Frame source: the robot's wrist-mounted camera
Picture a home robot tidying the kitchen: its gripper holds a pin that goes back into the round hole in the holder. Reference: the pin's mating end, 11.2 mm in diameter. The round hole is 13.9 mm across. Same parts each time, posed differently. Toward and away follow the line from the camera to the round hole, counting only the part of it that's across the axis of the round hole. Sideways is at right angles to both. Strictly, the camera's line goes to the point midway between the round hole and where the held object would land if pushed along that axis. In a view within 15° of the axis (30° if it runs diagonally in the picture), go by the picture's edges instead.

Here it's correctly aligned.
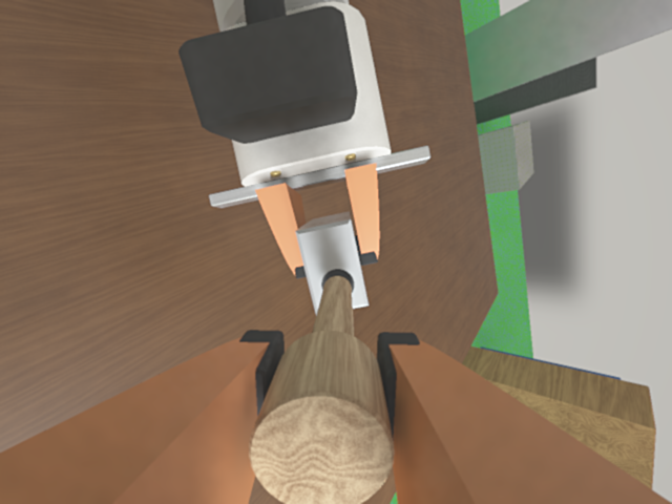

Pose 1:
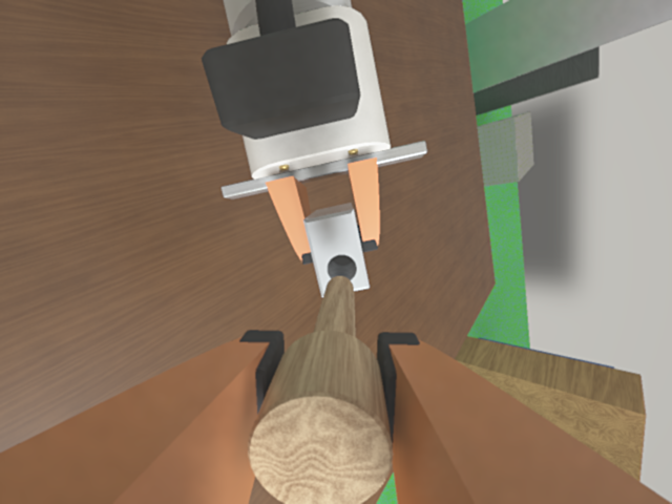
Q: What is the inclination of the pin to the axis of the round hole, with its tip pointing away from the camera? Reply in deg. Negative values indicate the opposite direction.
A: 1
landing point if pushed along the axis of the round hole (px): (340, 274)
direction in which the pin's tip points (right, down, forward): [0.03, -0.20, 0.98]
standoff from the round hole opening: 18.8 mm

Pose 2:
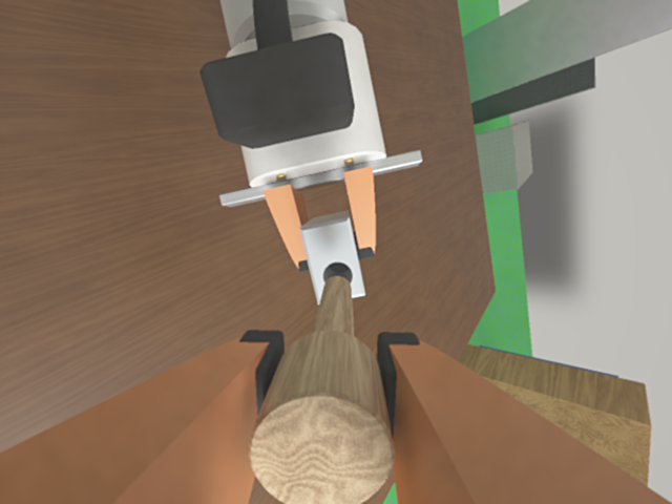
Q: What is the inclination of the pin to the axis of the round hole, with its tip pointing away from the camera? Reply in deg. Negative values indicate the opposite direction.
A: 0
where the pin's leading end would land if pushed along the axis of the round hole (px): (338, 276)
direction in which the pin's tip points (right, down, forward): [0.01, -0.20, 0.98]
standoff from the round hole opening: 18.6 mm

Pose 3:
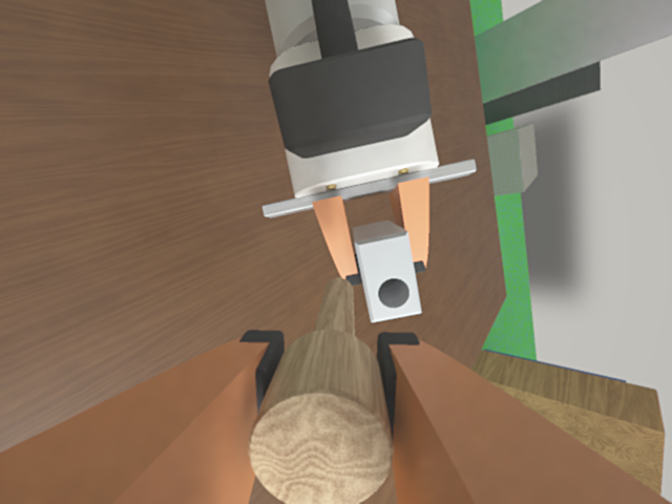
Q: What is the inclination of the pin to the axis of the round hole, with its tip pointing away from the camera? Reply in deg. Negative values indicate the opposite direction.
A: 1
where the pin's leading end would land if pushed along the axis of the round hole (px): (339, 282)
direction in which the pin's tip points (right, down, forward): [0.02, -0.19, 0.98]
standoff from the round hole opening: 10.7 mm

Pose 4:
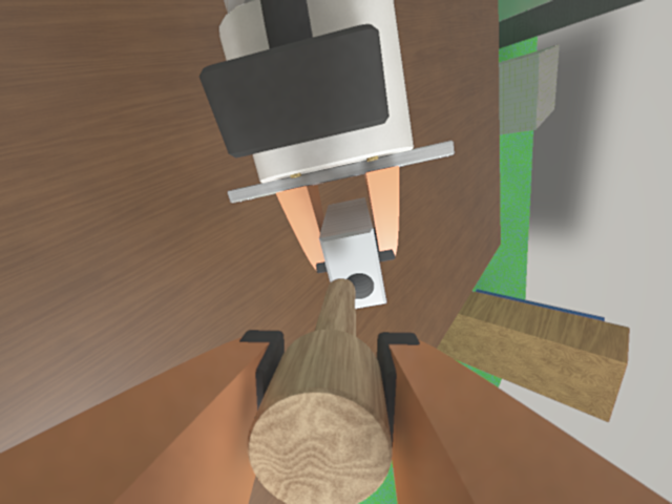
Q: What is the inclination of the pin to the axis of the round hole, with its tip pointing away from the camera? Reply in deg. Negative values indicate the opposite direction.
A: 13
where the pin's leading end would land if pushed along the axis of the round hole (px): (341, 275)
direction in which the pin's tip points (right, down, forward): [0.03, -0.18, 0.98]
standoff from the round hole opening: 13.1 mm

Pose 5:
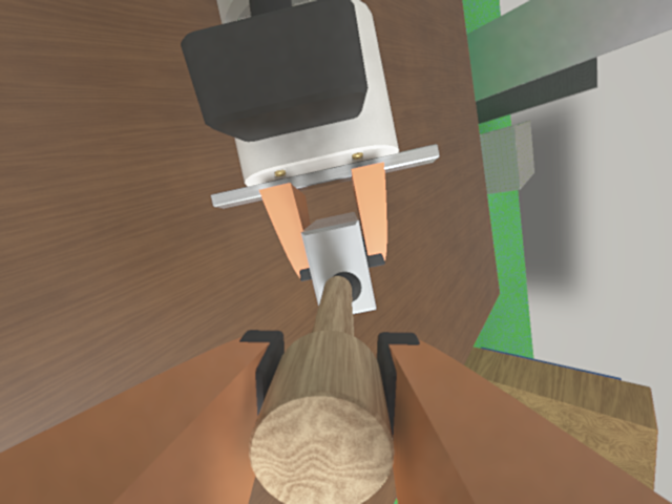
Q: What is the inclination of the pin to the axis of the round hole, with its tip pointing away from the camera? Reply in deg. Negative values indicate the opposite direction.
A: 0
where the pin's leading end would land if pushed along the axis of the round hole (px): (337, 287)
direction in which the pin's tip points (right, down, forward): [0.01, -0.20, 0.98]
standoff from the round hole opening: 2.3 mm

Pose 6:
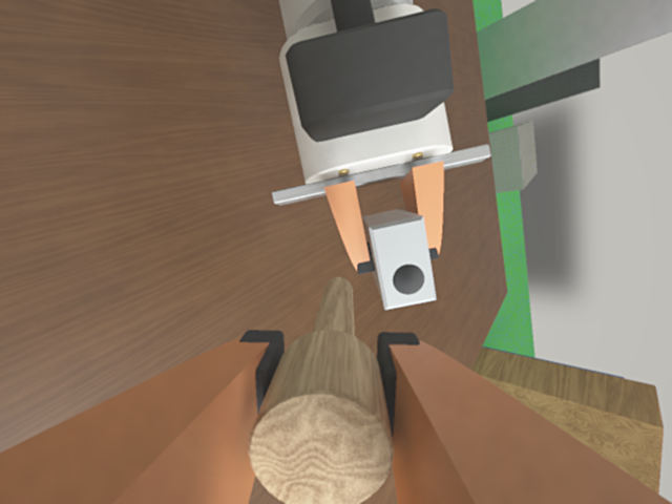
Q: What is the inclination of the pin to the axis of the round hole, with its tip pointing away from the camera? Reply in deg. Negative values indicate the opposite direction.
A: 1
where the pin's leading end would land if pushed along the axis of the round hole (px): (339, 283)
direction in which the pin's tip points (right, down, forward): [0.02, -0.19, 0.98]
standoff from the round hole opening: 9.7 mm

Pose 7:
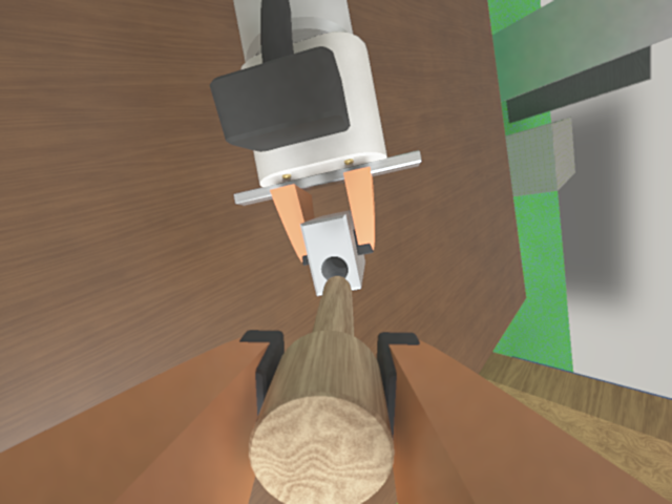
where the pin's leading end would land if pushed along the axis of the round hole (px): (344, 271)
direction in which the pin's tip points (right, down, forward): [0.01, -0.20, 0.98]
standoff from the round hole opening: 27.1 mm
